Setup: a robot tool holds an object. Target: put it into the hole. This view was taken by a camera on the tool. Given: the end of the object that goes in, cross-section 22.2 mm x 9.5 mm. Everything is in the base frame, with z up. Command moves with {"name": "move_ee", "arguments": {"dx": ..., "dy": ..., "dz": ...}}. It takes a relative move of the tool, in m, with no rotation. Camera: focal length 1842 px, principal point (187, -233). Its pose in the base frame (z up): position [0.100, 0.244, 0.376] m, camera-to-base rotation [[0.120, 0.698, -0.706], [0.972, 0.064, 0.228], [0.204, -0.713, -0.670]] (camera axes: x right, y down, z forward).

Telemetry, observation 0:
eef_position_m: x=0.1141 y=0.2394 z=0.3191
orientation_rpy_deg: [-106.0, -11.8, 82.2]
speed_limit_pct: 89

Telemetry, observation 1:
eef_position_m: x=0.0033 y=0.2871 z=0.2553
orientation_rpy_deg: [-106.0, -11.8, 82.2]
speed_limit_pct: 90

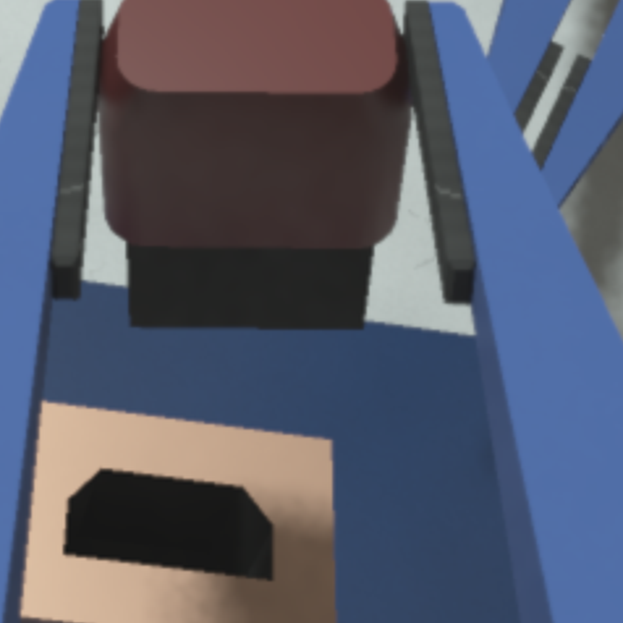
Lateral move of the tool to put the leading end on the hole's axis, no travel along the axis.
{"name": "move_ee", "arguments": {"dx": 0.0074, "dy": -0.0011, "dz": 0.0000}}
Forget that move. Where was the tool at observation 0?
x=0.1141 y=0.2394 z=0.3191
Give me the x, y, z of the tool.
x=0.0033 y=0.2871 z=0.2553
